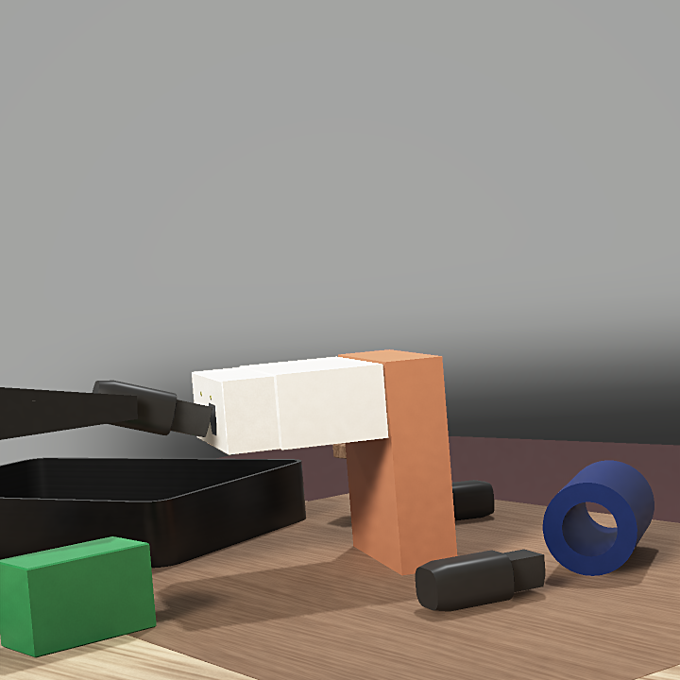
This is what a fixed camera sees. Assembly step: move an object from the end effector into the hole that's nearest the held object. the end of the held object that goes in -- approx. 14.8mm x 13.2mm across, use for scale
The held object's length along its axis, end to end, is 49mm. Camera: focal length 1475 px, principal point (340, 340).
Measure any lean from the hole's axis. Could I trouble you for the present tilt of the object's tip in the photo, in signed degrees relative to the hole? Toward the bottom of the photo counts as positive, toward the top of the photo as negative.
+17°

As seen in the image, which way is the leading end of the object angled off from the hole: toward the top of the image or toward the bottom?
bottom

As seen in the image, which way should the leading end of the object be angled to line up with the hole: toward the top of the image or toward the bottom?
top

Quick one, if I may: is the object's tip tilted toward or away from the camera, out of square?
Away

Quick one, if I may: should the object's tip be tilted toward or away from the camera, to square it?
Toward

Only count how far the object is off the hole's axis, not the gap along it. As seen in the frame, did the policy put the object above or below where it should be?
Below

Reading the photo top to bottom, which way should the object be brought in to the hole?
Toward the top

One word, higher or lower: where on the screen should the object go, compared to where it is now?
higher
